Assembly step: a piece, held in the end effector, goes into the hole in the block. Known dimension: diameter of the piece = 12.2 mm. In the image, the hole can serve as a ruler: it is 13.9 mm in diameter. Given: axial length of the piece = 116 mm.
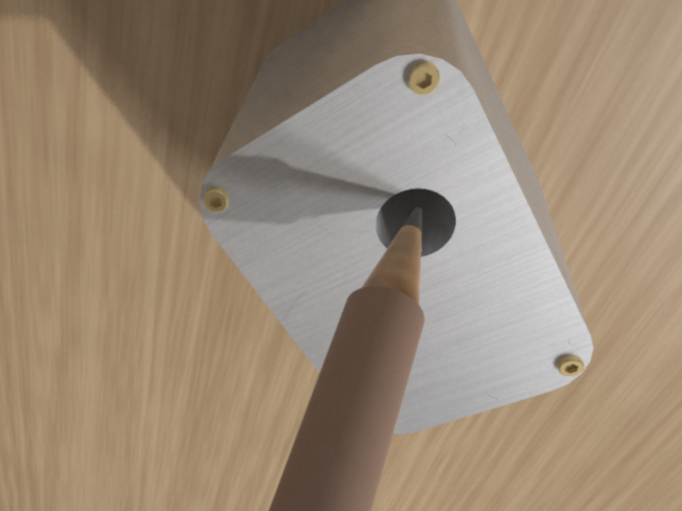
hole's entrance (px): [415, 224]
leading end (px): [418, 209]
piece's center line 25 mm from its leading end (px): [382, 320]
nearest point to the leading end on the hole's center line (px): [415, 230]

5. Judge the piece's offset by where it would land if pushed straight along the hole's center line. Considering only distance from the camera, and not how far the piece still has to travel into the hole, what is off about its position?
It is too close to the camera

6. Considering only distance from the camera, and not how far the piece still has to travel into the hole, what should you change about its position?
Move it farther from the camera

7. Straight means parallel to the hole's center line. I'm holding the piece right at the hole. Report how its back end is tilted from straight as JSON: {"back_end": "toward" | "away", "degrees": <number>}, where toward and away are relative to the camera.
{"back_end": "away", "degrees": 13}

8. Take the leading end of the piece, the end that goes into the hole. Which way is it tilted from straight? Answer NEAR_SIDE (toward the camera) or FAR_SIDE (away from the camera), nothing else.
NEAR_SIDE

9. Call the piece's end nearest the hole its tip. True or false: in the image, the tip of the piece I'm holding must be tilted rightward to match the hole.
False

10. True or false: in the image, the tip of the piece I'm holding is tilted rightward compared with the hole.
True
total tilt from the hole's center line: 18 degrees
